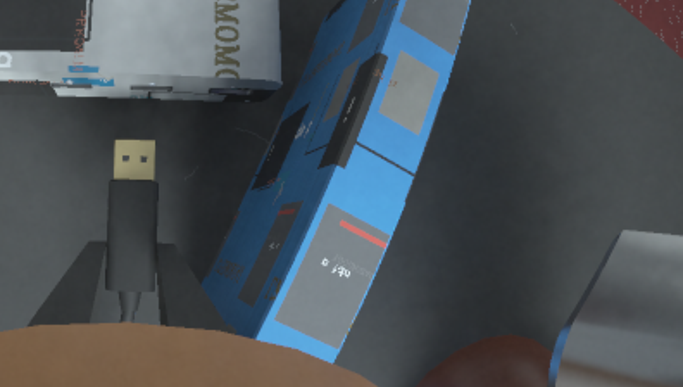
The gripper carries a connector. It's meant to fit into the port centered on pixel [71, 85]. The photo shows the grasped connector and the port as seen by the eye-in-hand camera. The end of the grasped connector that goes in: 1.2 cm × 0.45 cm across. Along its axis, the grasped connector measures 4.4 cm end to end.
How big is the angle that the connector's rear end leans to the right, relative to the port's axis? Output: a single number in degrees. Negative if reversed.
0

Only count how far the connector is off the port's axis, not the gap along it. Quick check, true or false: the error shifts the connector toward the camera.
True

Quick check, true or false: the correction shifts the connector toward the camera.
False

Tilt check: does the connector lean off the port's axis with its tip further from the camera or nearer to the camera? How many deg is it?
Nearer, 1 degree
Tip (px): (135, 140)
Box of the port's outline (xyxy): [50, 83, 91, 88]
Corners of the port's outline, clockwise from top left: (50, 83), (90, 84), (91, 88), (52, 87)
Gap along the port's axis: 17.0 mm
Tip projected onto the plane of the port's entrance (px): (137, 85)
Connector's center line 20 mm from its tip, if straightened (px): (133, 207)
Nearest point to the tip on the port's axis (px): (68, 139)
